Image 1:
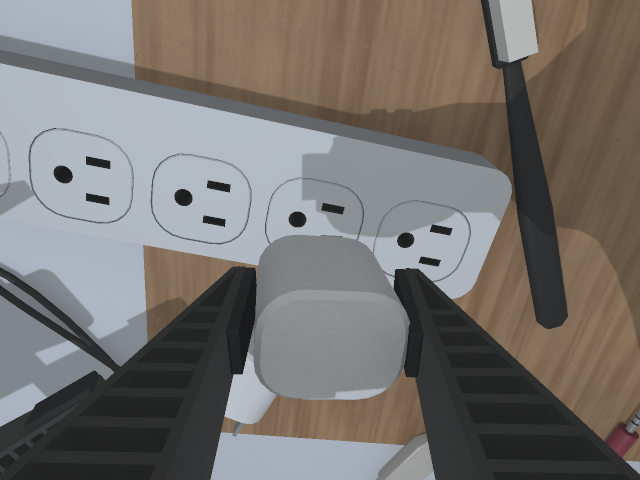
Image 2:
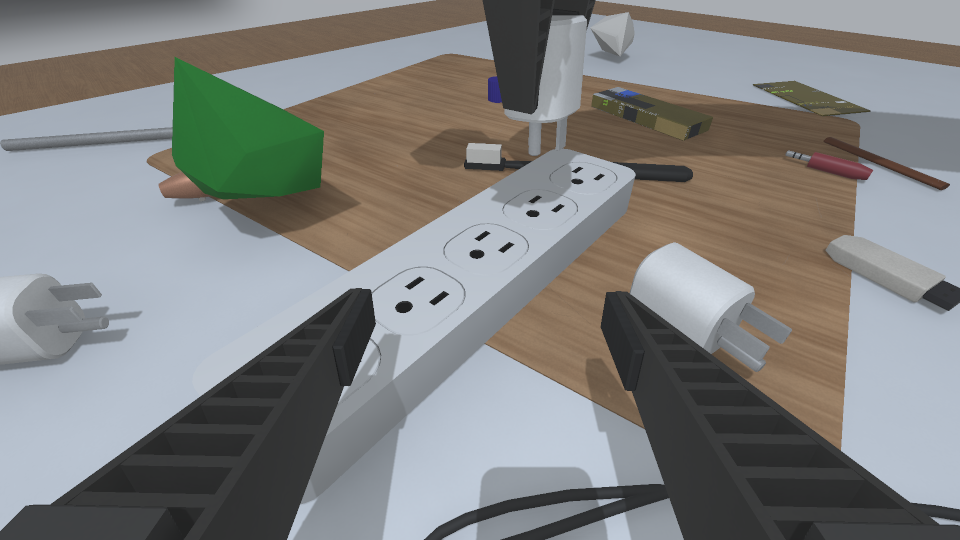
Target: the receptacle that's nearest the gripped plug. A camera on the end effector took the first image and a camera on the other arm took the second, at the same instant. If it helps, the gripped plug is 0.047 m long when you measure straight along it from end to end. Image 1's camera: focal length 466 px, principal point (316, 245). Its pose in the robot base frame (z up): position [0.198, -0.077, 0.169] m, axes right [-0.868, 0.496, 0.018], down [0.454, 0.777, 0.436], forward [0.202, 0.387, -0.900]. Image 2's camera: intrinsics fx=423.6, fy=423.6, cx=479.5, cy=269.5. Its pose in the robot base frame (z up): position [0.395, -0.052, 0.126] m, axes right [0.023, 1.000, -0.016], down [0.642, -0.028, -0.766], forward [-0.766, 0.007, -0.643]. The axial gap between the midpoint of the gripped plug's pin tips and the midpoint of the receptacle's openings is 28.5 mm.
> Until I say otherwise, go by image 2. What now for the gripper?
Tilt the gripped plug's rear end 3° right and 6° towards the camera, pivoting on its tip. Turn it 6° clockwise, as seen from its rear end. Move the gripped plug 2 mm right and 1 mm away from the camera. Then slide it straight in.
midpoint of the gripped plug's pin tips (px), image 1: (311, 257)
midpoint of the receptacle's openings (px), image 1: (314, 222)
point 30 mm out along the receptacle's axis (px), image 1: (315, 263)
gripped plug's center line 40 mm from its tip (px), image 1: (328, 331)
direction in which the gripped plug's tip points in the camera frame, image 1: [-0.10, -0.36, 0.93]
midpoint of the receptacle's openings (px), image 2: (540, 208)
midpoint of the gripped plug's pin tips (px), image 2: (541, 150)
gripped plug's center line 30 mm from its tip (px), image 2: (543, 72)
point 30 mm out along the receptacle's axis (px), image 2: (545, 146)
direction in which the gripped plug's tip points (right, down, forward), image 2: [0.05, 0.83, 0.56]
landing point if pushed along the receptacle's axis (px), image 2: (536, 208)
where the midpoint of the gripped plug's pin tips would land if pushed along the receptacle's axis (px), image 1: (310, 219)
